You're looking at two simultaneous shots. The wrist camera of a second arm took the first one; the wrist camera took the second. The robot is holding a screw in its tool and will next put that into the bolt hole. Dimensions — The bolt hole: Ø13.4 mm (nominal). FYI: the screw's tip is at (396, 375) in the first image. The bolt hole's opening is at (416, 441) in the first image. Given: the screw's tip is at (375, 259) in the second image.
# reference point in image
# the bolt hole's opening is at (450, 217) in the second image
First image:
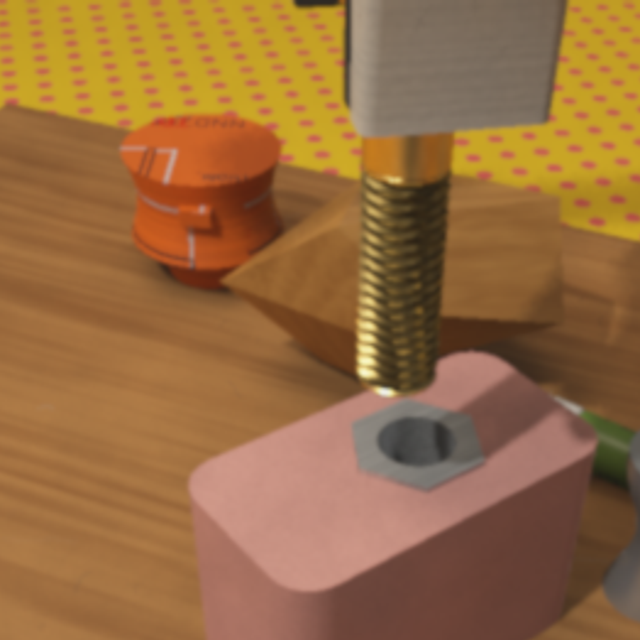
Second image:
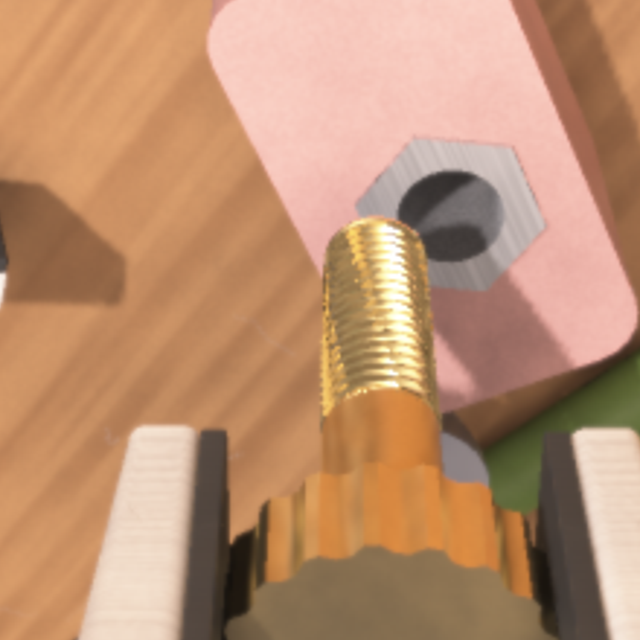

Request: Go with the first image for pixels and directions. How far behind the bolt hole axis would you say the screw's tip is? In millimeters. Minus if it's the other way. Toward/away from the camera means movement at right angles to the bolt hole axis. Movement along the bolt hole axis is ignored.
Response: -12

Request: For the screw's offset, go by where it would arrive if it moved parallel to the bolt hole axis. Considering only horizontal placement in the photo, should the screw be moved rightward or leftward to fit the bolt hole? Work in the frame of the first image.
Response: It should be moved rightward.

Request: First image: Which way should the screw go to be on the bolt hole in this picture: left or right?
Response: right
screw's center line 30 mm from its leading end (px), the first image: (405, 181)
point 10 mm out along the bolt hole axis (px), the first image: (419, 392)
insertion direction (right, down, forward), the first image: [-0.03, 0.70, 0.72]
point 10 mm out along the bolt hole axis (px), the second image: (455, 259)
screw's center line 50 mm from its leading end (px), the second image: (384, 552)
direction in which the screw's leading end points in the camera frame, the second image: [0.02, -0.51, 0.86]
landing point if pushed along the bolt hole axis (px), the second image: (371, 168)
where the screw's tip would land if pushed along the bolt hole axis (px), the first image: (391, 485)

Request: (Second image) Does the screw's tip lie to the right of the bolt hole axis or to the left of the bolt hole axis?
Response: left

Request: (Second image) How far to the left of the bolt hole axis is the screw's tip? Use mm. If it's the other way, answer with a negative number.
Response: 9
